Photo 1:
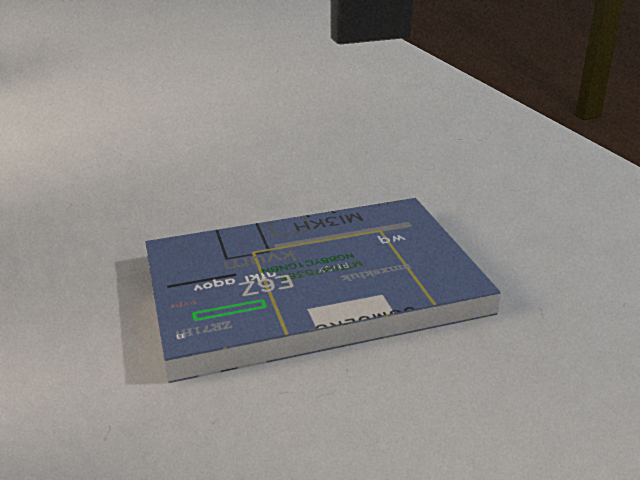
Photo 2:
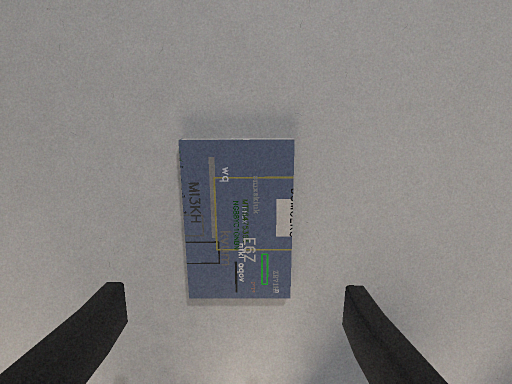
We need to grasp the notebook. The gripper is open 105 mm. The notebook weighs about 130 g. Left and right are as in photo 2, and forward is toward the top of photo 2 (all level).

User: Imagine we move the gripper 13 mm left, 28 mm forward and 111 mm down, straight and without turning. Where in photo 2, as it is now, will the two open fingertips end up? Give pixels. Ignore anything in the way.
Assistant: (161, 188) and (293, 190)

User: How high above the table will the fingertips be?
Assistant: 20 mm

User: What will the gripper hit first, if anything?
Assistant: Nothing

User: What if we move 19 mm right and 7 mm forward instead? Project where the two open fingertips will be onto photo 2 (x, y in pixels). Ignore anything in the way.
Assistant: (164, 291) and (385, 294)
